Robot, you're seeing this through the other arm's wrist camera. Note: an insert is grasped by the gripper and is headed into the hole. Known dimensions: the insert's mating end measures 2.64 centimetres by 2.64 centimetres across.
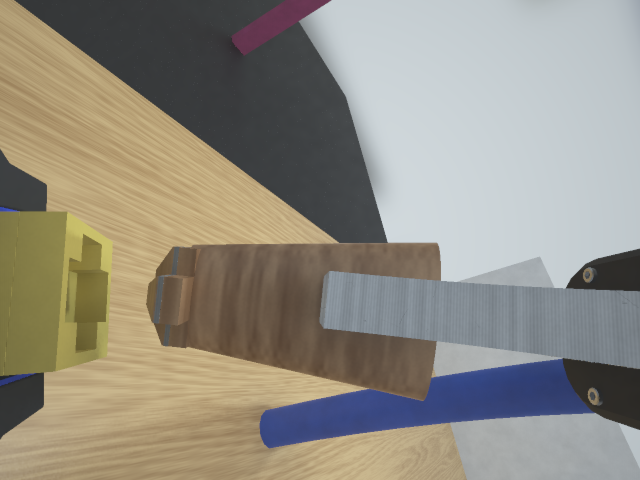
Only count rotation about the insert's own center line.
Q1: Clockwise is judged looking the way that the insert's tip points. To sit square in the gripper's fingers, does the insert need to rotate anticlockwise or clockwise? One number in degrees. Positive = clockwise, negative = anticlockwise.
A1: +10
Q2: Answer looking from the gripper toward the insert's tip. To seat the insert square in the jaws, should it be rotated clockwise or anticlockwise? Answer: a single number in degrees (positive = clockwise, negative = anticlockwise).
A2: +10
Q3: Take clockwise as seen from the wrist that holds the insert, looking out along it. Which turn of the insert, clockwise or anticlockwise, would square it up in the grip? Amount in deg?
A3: 10 degrees clockwise
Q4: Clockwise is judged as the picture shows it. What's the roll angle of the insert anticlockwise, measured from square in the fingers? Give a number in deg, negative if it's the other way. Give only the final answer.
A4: +10
